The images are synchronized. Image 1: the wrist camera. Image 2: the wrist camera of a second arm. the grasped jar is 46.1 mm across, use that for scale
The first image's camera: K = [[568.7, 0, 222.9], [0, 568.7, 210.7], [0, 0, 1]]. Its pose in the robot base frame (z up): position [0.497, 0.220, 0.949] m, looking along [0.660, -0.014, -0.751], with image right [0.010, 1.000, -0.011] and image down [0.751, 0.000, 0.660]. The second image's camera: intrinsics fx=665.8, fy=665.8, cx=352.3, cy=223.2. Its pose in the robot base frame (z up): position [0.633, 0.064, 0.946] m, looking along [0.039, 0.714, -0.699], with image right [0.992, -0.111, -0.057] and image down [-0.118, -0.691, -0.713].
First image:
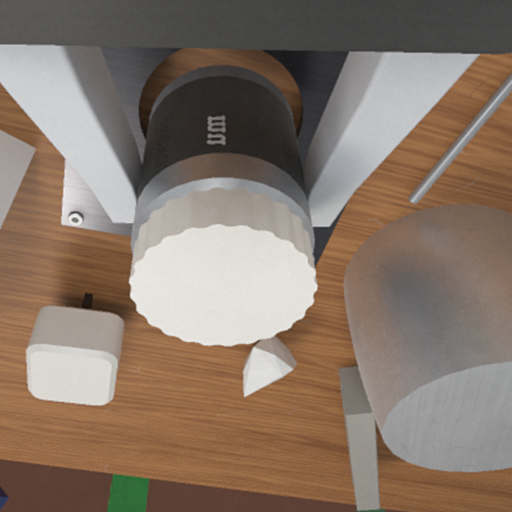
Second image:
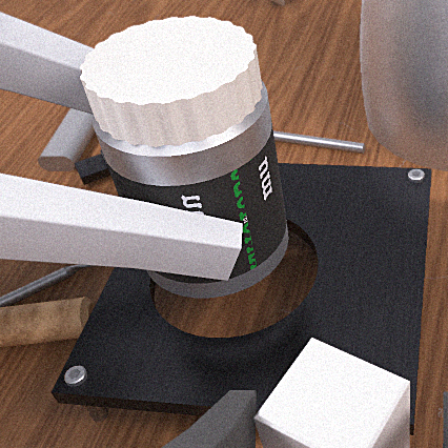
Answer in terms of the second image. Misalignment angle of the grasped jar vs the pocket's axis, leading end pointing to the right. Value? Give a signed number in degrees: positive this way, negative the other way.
-1
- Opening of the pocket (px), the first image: (220, 118)
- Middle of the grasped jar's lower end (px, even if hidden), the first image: (221, 126)
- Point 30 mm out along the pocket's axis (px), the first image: (219, 172)
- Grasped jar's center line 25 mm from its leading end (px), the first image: (222, 175)
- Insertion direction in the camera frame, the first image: [0.01, -0.66, 0.75]
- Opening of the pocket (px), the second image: (234, 268)
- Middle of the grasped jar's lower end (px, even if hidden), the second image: (217, 247)
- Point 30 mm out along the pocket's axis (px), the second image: (216, 202)
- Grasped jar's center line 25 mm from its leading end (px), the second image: (202, 188)
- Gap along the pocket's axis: 10.5 mm
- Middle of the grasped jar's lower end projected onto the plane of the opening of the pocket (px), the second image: (224, 269)
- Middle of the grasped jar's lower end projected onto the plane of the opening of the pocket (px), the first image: (221, 109)

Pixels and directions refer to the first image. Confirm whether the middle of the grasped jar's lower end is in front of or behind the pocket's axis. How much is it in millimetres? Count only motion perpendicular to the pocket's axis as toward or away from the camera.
3.5 mm in front

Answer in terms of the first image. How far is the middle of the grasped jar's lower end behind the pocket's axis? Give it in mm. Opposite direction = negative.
-3.5
